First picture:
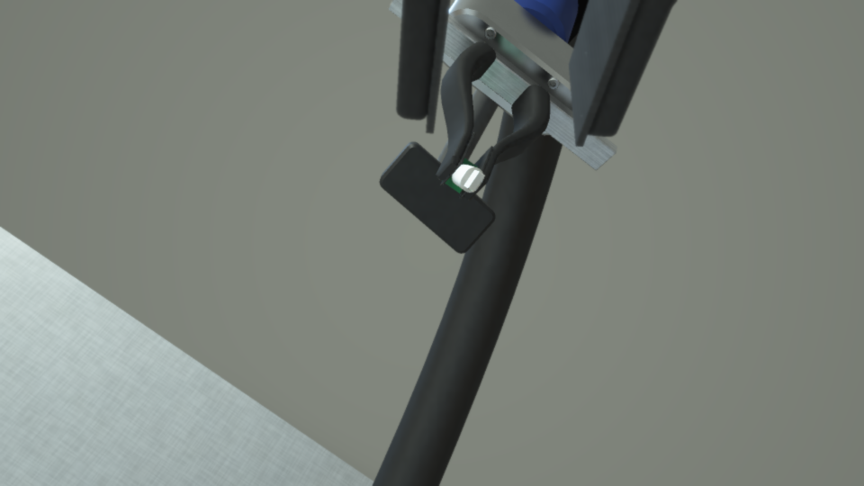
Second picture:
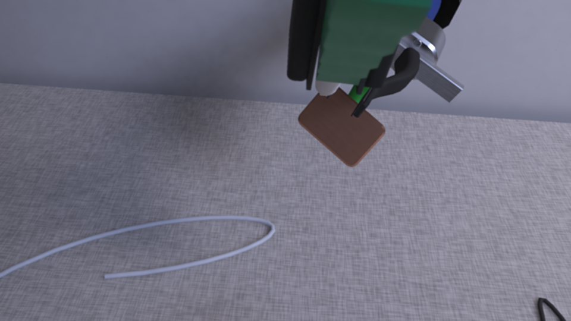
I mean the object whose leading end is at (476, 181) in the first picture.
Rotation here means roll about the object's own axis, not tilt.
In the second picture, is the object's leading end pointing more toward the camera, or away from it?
Away
